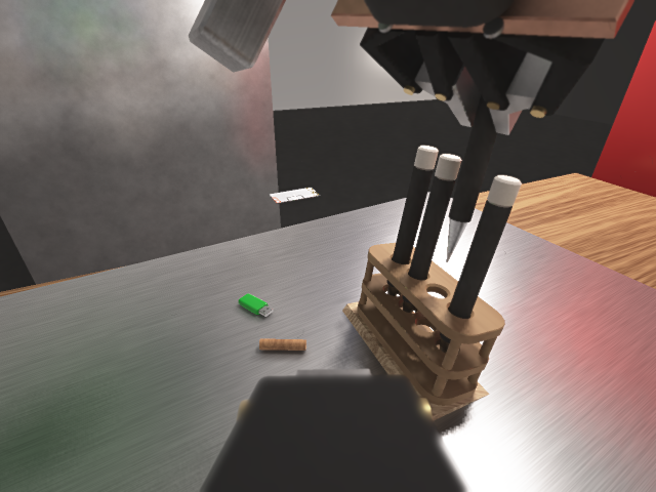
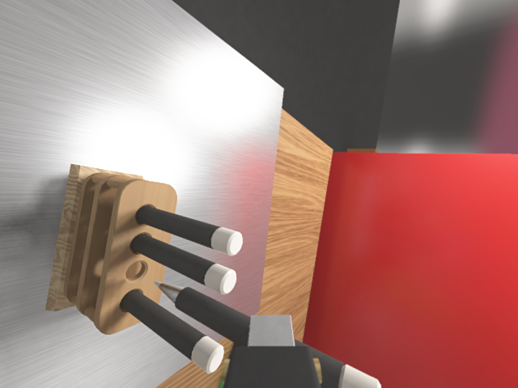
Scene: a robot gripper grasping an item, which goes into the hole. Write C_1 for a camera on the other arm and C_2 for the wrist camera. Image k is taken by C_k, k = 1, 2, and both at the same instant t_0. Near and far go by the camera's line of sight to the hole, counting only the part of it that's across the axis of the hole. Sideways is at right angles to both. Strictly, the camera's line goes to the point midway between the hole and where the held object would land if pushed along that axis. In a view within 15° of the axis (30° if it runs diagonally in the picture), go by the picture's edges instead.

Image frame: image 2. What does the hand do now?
It's lined up and straight, so slide it straight in.
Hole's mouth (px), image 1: [437, 290]
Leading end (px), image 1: [446, 262]
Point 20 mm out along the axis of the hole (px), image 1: [447, 259]
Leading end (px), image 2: [154, 282]
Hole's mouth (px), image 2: [136, 271]
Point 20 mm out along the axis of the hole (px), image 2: [156, 283]
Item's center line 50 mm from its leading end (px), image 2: [221, 318]
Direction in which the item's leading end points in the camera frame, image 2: [-0.86, -0.11, 0.49]
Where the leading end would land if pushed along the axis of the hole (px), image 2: [137, 271]
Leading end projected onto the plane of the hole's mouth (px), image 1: [437, 290]
